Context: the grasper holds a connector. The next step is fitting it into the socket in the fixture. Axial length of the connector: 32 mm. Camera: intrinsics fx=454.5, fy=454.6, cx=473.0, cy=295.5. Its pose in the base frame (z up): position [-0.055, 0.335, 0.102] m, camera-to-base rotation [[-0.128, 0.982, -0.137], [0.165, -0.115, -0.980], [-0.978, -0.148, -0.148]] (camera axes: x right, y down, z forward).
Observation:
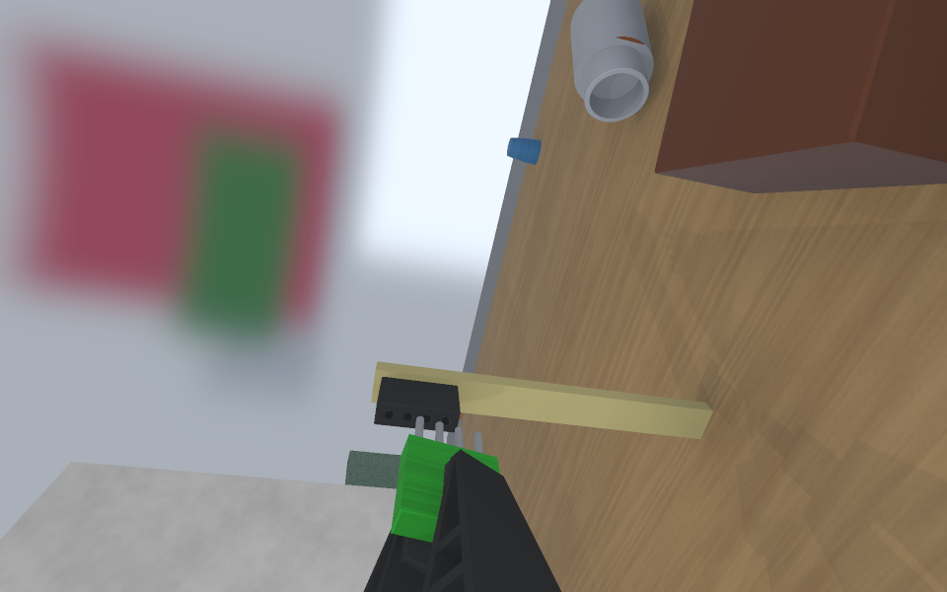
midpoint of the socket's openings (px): [417, 418]
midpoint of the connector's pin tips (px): [449, 427]
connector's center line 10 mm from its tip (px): [449, 454]
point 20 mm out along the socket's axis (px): [414, 472]
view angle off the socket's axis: 36 degrees
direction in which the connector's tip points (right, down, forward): [-0.06, -0.34, 0.94]
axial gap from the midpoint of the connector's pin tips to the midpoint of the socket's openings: 7.5 mm
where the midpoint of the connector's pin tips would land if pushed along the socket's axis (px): [448, 409]

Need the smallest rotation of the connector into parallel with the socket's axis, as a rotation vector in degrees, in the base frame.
[-1, 1, -1]

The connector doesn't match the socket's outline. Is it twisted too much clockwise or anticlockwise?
clockwise

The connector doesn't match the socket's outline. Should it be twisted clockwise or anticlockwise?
anticlockwise

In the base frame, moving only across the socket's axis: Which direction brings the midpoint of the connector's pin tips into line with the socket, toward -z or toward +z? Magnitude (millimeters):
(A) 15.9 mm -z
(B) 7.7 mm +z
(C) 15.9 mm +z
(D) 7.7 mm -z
B

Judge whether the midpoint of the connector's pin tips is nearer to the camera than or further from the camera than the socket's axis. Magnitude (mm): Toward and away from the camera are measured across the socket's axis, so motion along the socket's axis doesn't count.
nearer, 2.6 mm

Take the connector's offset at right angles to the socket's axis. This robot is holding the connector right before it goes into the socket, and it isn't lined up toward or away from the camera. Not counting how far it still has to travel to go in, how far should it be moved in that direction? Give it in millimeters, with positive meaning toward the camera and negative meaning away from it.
-2.6 mm

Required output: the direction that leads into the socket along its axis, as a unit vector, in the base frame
[-0.47, -0.88, 0.00]

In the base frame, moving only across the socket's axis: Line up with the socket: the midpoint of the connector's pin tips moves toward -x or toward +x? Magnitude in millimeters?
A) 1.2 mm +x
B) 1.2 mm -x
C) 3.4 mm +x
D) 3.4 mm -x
C

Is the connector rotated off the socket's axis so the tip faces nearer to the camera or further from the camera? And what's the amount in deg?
further, 1 degree

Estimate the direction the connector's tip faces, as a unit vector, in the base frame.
[-0.46, -0.89, -0.03]

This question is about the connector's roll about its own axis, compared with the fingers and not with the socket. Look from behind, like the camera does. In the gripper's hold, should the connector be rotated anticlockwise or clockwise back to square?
It should be rotated clockwise by 19 degrees.

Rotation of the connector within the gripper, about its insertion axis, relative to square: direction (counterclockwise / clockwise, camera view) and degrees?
counterclockwise, 19°
